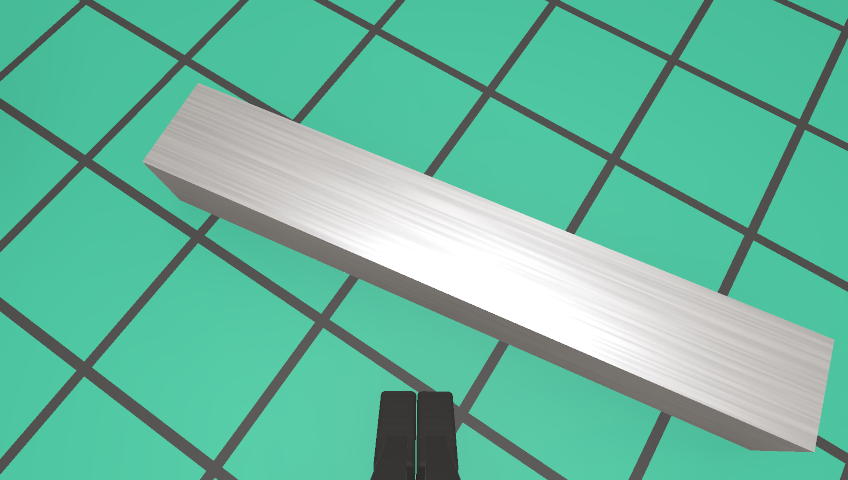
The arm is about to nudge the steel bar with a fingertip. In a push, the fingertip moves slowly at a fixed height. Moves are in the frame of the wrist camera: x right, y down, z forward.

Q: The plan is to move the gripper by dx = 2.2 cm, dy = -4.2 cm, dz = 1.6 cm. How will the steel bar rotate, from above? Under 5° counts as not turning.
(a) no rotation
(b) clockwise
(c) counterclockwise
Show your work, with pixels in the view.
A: The push goes from [416, 419] to [510, 221].
In the view, it goes mostly up.
The center of mass is at [466, 261].
The push's line passes right of the center of mass.
Pushing up, right of the center of mass, turns it counterclockwise.
Answer: c
